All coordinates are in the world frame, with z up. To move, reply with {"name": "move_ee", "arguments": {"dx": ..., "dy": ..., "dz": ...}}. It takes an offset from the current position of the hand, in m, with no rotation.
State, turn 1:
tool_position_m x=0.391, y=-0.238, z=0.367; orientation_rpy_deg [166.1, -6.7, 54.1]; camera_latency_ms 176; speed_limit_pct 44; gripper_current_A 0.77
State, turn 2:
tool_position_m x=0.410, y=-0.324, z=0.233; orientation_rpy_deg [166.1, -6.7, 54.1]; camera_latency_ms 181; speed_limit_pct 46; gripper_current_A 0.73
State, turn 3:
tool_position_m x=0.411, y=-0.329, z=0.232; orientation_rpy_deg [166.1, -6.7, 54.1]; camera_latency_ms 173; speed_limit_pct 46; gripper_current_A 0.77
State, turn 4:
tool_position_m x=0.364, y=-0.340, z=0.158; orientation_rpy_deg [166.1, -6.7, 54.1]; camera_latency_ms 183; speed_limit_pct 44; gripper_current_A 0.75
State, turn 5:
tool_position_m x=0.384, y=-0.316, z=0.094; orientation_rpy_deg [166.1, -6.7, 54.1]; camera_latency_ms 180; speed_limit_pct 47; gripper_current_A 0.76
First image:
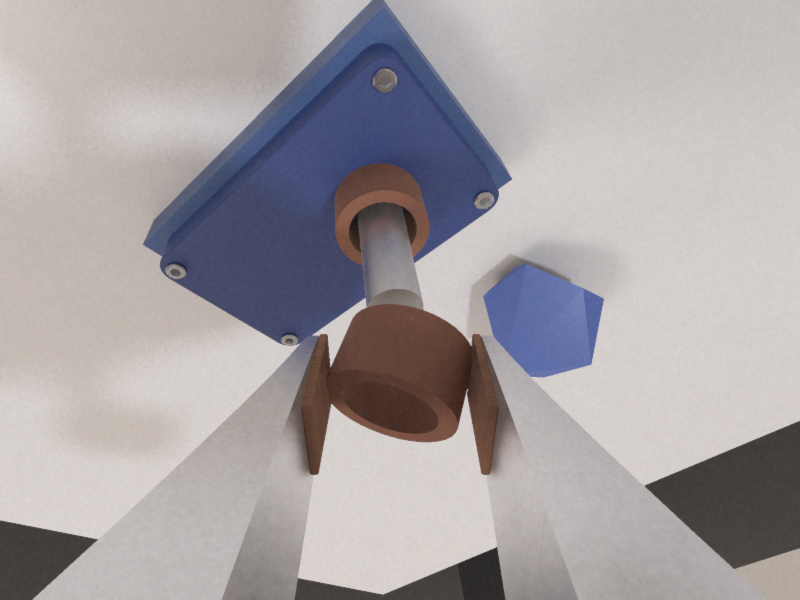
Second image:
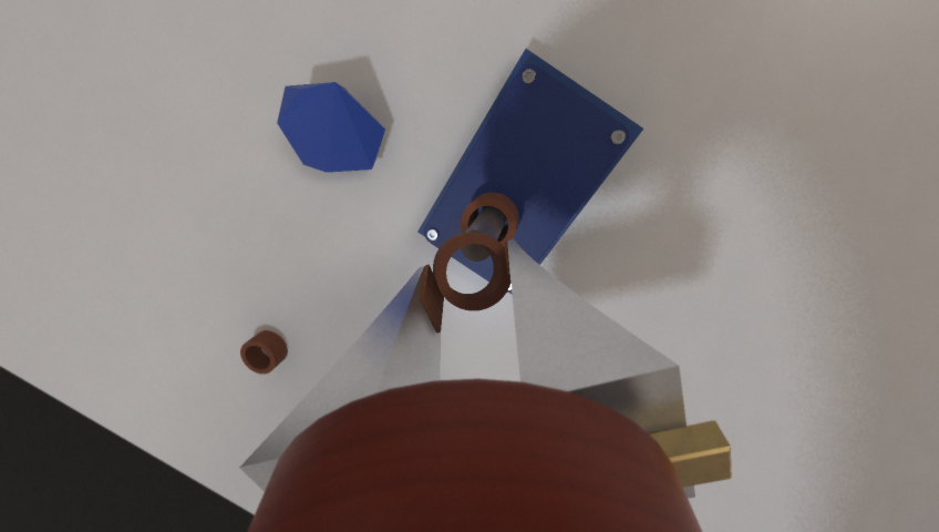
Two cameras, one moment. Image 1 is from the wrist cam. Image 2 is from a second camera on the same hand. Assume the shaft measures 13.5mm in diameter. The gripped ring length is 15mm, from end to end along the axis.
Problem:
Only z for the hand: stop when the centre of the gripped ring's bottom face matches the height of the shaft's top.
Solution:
{"name": "move_ee", "arguments": {"dx": 0.000, "dy": 0.000, "dz": -0.015}}
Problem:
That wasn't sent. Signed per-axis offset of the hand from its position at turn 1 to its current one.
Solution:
x=-0.007, y=-0.078, z=-0.273
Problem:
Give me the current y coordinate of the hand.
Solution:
-0.316 m
